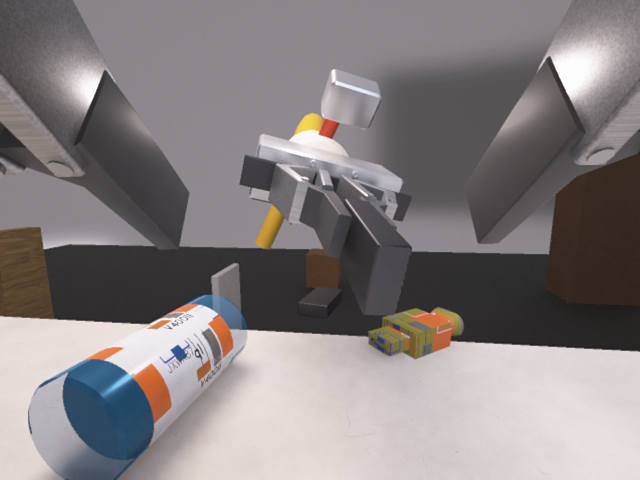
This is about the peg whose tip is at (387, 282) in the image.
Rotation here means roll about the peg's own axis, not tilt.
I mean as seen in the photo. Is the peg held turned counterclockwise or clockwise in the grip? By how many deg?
counterclockwise, 8°

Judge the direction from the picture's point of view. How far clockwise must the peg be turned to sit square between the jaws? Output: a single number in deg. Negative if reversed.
8

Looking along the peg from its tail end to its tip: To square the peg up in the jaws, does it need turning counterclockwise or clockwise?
counterclockwise
